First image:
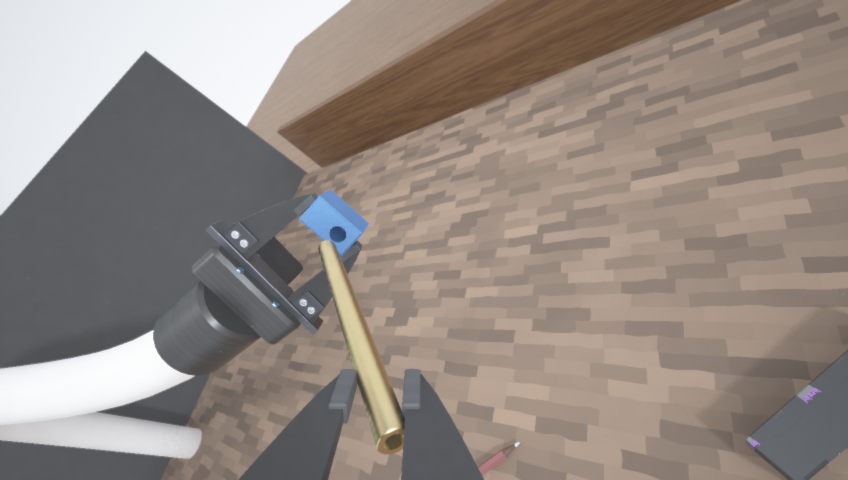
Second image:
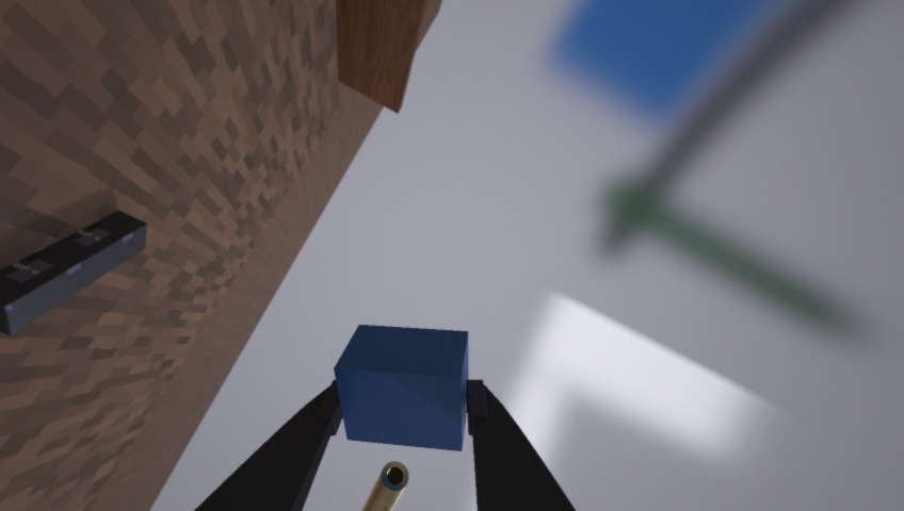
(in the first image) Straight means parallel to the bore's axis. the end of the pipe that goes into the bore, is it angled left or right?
left
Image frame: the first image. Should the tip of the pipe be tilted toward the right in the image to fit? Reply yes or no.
yes
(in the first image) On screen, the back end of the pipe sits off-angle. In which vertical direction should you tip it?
Up
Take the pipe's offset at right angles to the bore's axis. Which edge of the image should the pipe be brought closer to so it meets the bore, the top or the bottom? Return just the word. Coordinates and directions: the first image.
top
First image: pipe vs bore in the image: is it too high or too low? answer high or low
low
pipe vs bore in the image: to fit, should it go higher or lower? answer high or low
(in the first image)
high
